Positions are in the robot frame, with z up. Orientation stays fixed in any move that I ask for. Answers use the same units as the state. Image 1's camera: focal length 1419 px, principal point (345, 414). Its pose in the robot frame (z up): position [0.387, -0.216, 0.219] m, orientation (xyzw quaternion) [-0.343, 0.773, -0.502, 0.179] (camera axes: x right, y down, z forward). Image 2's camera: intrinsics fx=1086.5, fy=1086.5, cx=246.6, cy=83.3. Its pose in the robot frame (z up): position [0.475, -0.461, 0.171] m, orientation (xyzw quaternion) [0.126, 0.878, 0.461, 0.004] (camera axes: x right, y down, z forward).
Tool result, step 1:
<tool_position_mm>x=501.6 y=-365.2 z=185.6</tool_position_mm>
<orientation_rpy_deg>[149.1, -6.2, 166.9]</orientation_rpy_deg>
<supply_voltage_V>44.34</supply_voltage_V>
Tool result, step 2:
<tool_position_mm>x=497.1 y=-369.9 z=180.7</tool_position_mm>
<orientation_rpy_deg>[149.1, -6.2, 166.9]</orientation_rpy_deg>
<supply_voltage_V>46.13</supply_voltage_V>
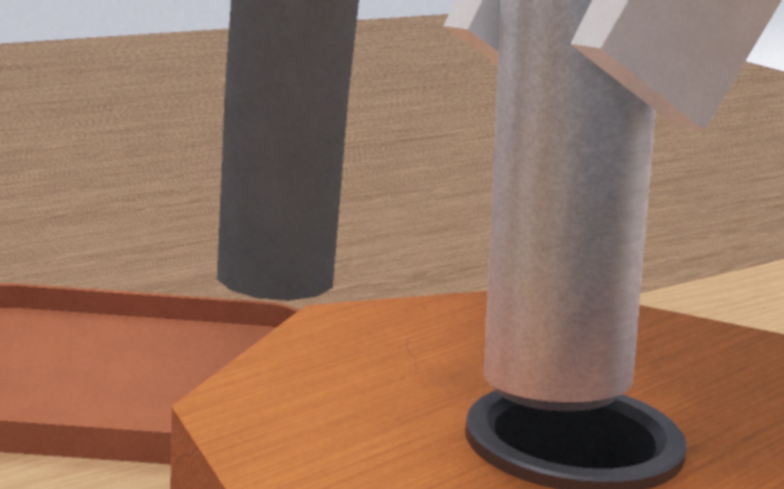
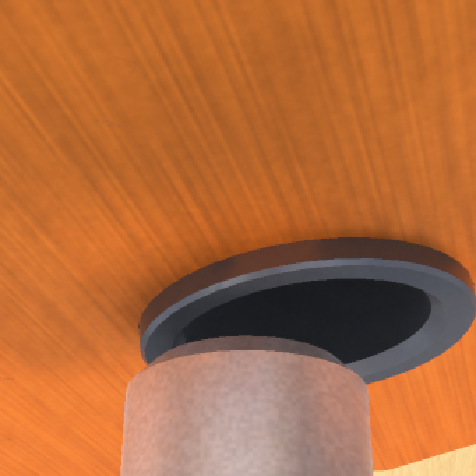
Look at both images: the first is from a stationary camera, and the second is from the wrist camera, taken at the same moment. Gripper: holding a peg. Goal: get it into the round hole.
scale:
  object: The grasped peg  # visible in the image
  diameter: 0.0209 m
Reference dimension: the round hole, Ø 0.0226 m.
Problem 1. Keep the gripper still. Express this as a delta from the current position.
x=0.0 y=0.0 z=0.0
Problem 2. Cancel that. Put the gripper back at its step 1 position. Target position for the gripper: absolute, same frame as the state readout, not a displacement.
x=501.6 y=-365.2 z=185.6
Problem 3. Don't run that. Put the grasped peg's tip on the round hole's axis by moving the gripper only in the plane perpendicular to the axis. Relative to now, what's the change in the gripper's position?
x=-5.7 y=2.3 z=0.0
